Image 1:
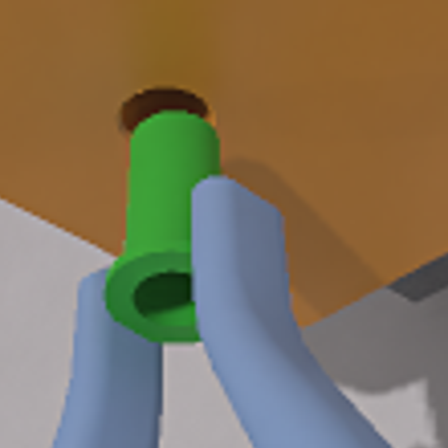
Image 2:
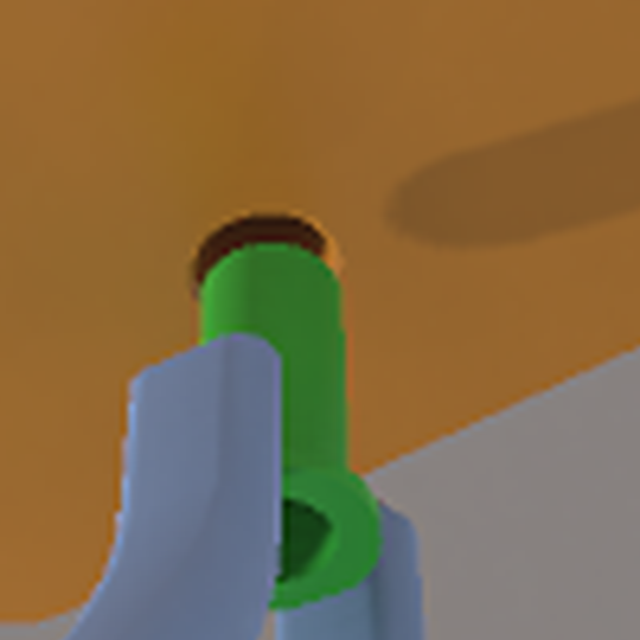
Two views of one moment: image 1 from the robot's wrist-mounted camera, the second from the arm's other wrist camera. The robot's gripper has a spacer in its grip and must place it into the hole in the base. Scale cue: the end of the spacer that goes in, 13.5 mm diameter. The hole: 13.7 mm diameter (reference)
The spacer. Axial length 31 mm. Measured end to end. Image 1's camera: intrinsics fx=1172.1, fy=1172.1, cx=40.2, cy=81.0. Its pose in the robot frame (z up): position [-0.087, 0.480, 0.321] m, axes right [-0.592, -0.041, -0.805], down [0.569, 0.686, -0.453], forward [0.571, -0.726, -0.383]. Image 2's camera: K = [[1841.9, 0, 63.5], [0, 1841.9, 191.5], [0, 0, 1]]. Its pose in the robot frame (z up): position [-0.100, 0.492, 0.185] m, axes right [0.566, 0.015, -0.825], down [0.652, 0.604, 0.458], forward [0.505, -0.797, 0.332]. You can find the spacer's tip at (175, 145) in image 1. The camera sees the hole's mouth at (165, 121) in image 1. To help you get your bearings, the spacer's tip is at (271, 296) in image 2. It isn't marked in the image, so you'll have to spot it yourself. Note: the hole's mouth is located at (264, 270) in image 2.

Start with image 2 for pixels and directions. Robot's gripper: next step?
Swing the spacer's back end 8° right and 4° farther from the camera, pivoting on its tip. Move the spacer 1.6 mm farther from the camera. Then push it straight in.
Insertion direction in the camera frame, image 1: [0.08, -0.72, 0.68]
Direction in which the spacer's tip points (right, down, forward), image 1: [0.10, -0.62, 0.78]
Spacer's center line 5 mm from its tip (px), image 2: (271, 331)
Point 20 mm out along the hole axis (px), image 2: (294, 419)
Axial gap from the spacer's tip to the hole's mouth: 5.4 mm
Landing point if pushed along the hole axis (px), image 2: (264, 259)
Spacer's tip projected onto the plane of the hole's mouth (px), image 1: (175, 119)
